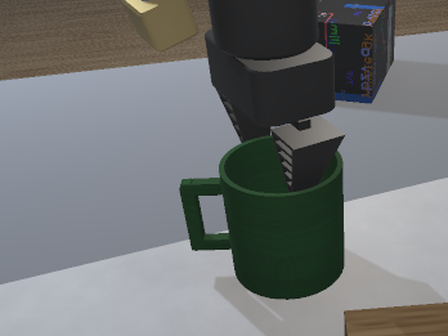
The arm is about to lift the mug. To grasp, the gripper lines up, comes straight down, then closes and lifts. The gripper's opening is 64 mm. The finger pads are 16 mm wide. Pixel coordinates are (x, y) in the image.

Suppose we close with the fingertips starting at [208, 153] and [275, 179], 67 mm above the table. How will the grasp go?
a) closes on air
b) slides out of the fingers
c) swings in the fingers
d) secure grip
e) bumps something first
d
